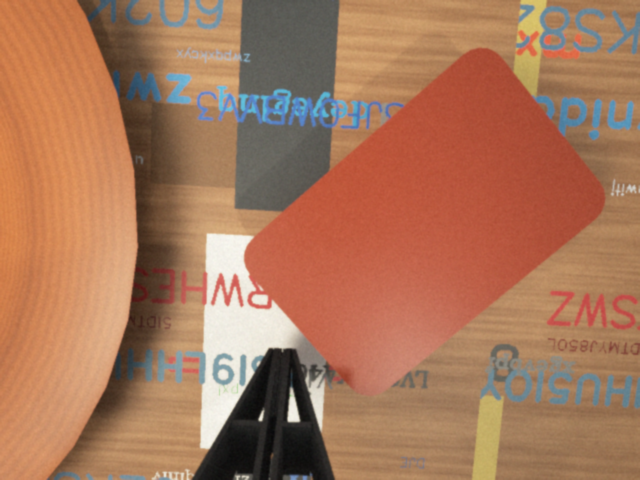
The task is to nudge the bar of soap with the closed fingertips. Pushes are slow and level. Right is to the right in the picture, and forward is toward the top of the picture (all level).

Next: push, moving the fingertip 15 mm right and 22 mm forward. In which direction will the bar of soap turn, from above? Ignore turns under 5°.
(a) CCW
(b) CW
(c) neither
c

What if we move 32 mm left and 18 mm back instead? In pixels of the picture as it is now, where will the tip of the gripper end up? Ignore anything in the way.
(182, 420)

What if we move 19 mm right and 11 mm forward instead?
(341, 332)

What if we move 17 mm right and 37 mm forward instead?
(336, 251)

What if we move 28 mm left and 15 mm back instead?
(196, 409)
